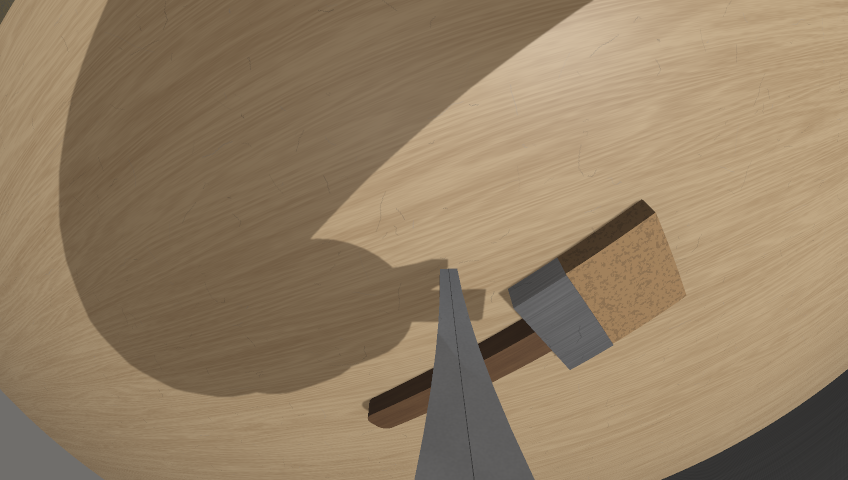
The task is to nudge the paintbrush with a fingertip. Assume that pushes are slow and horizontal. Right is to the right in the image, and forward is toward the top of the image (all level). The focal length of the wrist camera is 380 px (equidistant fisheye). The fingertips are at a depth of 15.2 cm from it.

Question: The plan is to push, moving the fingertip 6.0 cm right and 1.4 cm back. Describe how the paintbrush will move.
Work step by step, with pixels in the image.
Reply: The push goes from (447, 278) to (579, 299).
In the image, it goes mostly right.
The center of mass is at (546, 329).
The push's line passes above the center of mass.
Pushing right, above the center of mass, turns it clockwise.
Answer: It slides, and turns clockwise by about 15° (seen from above).

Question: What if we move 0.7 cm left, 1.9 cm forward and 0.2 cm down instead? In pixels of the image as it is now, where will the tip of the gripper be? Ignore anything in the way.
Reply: (429, 235)
